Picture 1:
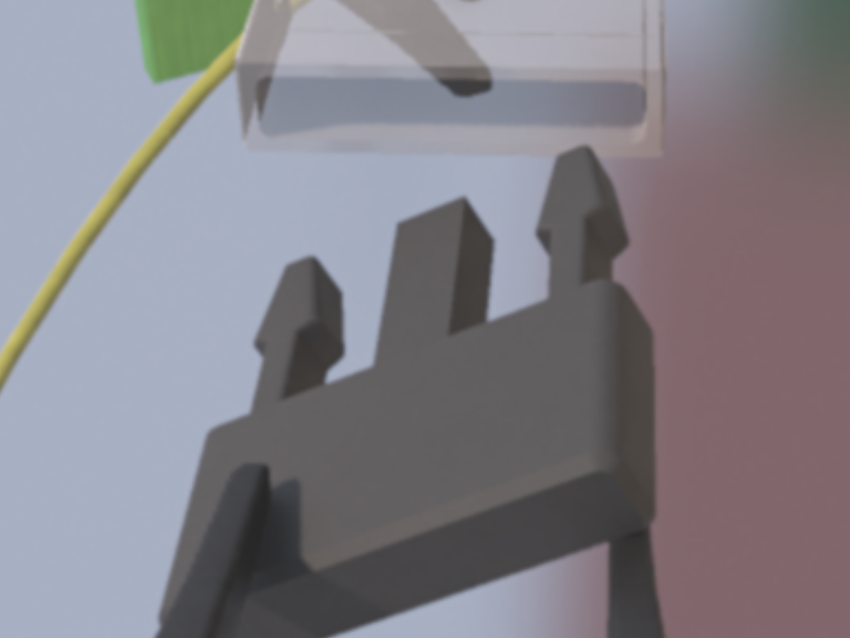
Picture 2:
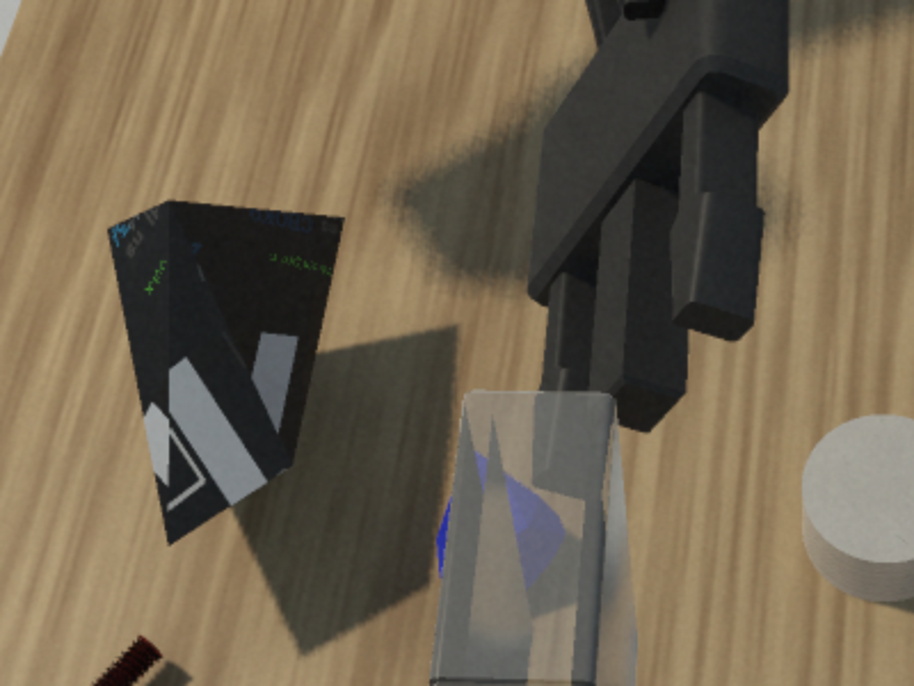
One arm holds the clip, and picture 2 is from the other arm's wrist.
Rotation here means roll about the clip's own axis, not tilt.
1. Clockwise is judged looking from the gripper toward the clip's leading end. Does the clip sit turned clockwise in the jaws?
No

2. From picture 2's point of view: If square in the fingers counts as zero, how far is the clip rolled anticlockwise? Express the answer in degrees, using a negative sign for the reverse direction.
-27

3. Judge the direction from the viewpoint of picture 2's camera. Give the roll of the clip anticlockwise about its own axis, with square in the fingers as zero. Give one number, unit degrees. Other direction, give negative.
-27

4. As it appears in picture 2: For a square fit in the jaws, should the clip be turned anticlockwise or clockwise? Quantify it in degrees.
27° anticlockwise

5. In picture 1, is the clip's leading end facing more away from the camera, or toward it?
Away
